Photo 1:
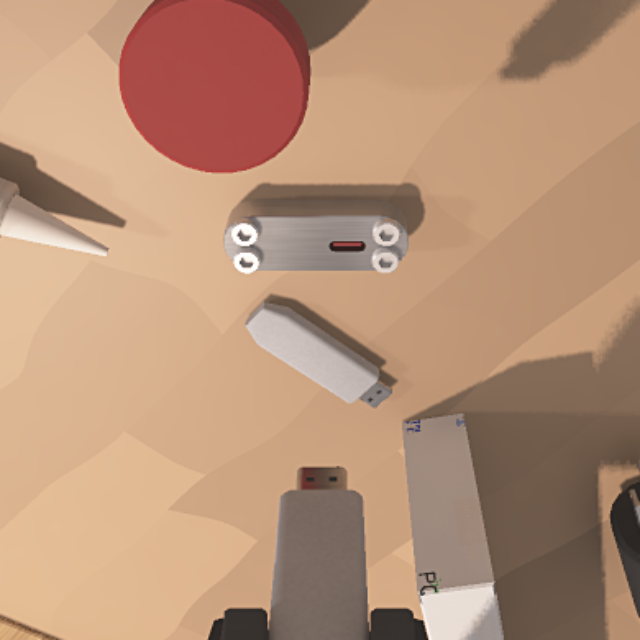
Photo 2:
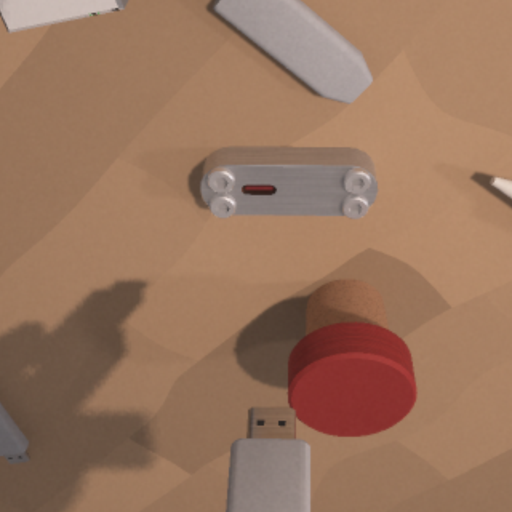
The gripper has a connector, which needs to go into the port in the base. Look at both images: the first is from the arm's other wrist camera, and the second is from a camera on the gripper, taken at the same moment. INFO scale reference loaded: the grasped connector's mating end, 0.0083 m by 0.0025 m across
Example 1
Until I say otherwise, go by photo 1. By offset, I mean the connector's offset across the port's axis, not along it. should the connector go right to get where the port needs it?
yes
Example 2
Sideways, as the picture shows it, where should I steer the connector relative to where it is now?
Further right
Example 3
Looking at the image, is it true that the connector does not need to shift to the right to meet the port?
No
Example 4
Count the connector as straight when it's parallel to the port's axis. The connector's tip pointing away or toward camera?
away
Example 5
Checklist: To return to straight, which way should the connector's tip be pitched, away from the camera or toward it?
The tip should be pitched 5° toward the camera.
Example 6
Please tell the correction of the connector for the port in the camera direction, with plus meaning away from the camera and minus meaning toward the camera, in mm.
-1.8 mm
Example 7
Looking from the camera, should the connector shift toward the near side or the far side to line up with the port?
Near side
